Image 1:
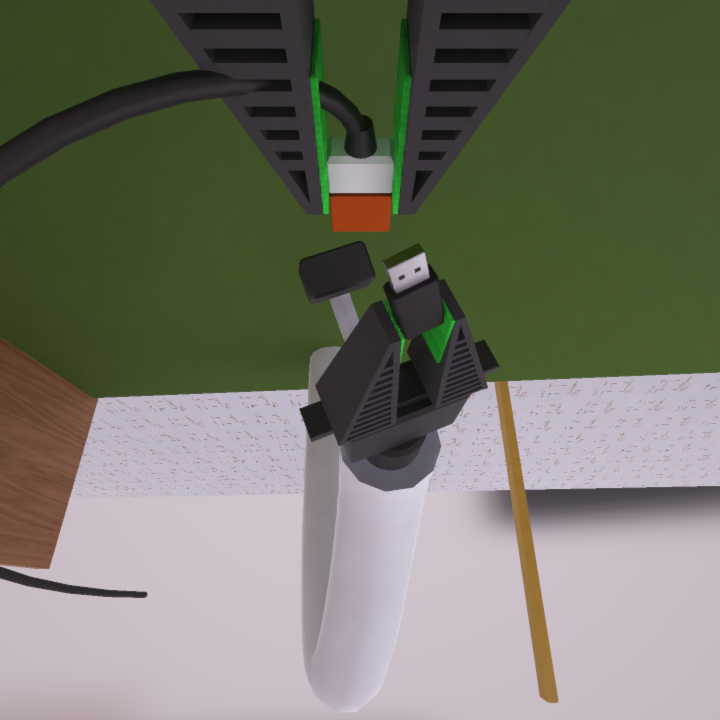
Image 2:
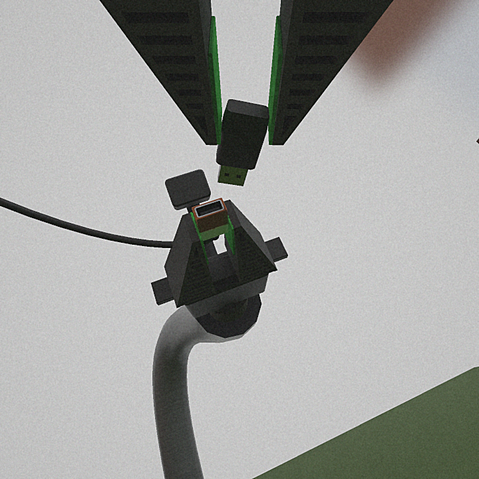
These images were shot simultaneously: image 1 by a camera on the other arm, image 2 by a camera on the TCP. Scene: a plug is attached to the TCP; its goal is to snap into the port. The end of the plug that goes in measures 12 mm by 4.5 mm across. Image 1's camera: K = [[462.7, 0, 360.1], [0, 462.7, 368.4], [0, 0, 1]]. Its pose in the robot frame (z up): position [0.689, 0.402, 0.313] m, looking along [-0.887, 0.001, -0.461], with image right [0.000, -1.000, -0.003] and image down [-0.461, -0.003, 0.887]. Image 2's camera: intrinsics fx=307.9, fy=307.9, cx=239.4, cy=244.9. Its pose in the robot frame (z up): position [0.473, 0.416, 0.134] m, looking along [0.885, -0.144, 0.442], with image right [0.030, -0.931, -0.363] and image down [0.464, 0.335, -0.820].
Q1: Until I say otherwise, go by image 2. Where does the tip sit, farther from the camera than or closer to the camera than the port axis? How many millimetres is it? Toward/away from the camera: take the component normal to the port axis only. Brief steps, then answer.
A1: Tip at (230, 181), port at (209, 208)
Gap along the axis ≈ 10.9 mm
Pushed straight in, it lands at (231, 194)
Its miss has a component of 11.2 px farther from the camera
Scale that way ≈ 1.76 px/mm
Offset = 11.2 / 1.76 = 6.4 mm
Final answer: Farther, 6.4 mm

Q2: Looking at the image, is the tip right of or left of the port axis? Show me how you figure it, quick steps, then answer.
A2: Tip at (230, 181), port at (209, 208)
Gap along the axis ≈ 10.9 mm
Pushed straight in, it lands at (231, 194)
Its miss has a component of 23.5 px right
Scale that way ≈ 2.07 px/mm
Offset = 23.5 / 2.07 = 11.4 mm
Final answer: Right

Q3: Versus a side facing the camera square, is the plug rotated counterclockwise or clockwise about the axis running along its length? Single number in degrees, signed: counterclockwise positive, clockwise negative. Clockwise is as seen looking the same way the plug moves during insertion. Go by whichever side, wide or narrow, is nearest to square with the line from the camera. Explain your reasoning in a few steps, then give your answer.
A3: Across its tip, its midline runs from (217, 179) to (243, 183)
Square to the camera, that would run from (217, 177) to (243, 184)
So it's rolled about 9° counterclockwise
Final answer: 9

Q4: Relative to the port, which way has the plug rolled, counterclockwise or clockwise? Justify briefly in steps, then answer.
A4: Across its tip, its midline runs from (217, 179) to (243, 183)
Matched to the port, that would run from (218, 183) to (242, 179)
So it's rolled about 22° clockwise
Final answer: Clockwise

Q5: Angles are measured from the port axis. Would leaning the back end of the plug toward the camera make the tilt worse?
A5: No

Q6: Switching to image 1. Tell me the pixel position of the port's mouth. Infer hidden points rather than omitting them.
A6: (360, 220)

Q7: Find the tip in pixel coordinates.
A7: (403, 256)

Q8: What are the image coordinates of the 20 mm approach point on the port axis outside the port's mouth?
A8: (360, 265)

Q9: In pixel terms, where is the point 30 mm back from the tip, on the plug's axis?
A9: (418, 313)

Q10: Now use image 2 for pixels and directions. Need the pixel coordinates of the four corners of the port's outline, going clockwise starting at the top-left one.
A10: (195, 208), (219, 200), (223, 208), (198, 216)

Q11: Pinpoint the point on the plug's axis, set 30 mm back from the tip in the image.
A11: (244, 124)

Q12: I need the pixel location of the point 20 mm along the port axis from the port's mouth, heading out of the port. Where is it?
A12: (204, 183)

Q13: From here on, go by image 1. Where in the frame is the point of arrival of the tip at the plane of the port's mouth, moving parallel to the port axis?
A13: (406, 230)
